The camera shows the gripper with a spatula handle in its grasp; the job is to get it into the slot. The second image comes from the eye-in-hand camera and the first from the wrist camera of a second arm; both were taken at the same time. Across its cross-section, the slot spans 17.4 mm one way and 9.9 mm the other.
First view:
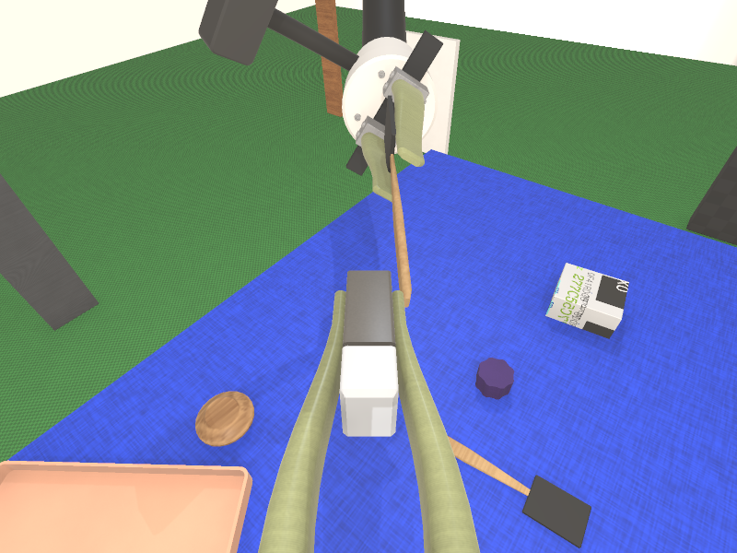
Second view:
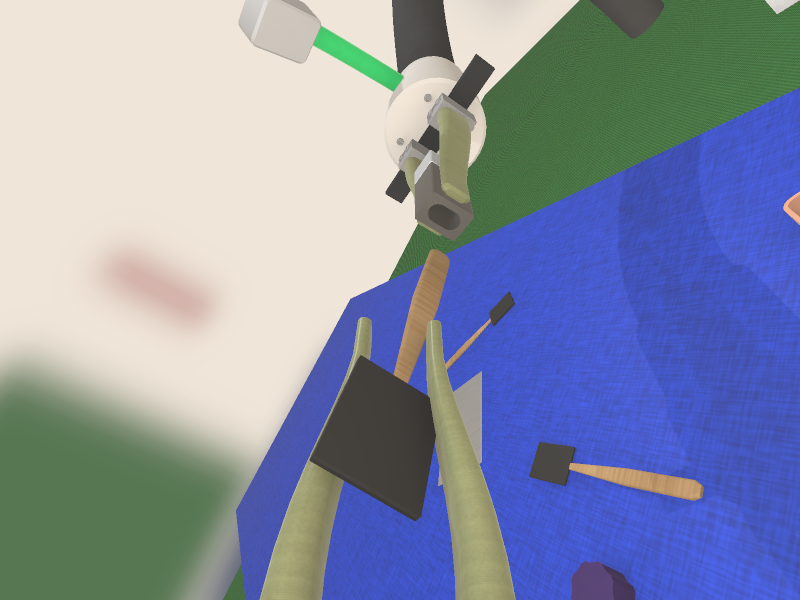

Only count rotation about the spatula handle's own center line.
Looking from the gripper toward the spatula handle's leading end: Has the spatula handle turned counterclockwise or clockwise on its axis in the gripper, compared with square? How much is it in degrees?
clockwise, 29 degrees

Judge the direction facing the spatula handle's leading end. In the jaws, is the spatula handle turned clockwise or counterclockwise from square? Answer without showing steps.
counterclockwise

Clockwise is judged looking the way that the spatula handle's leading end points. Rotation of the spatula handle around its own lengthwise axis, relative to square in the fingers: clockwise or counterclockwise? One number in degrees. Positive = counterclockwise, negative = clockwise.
-29
